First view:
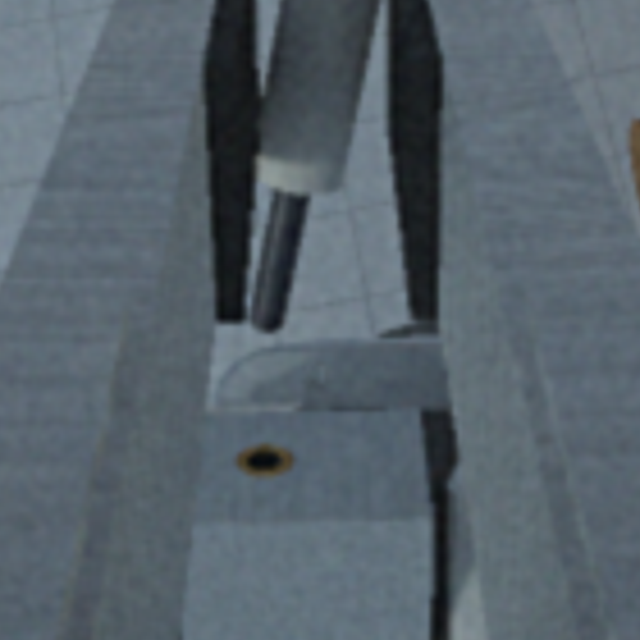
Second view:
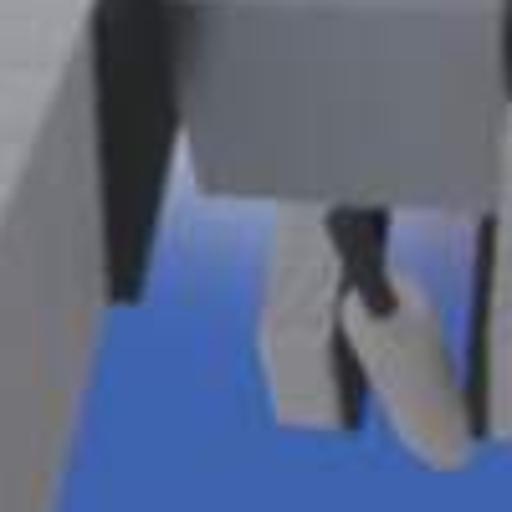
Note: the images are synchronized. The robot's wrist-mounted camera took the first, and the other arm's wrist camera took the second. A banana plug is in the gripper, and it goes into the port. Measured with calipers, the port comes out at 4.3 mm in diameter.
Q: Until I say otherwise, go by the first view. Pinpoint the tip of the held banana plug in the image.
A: (265, 326)

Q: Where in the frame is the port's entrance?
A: (264, 460)

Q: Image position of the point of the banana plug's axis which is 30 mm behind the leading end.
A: (317, 65)

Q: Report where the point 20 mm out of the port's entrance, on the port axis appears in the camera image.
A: (258, 307)

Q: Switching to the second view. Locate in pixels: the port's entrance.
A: (317, 113)

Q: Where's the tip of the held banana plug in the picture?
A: (339, 214)

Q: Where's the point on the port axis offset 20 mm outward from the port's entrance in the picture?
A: (333, 230)

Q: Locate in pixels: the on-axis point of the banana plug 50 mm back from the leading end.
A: (446, 442)

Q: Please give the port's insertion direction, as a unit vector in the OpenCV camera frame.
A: [-0.07, -0.71, -0.70]

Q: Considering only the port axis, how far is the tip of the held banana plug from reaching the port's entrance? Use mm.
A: 18.1 mm

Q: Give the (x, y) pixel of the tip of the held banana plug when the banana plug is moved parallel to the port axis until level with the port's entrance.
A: (326, 107)

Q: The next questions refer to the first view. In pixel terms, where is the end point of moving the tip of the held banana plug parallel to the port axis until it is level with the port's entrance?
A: (270, 464)

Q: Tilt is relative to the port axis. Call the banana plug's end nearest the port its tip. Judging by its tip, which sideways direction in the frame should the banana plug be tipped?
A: Right

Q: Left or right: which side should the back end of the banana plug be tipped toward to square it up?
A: Left

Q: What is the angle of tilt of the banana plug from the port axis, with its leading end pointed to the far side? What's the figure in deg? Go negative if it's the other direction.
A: -1

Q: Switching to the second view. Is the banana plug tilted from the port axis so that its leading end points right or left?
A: Left

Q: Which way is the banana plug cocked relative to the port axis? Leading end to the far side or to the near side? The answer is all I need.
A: Far side

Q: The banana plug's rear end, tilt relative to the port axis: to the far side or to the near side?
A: Near side

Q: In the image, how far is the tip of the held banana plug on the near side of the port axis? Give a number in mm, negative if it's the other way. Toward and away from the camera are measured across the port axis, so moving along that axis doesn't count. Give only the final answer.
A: -0.6
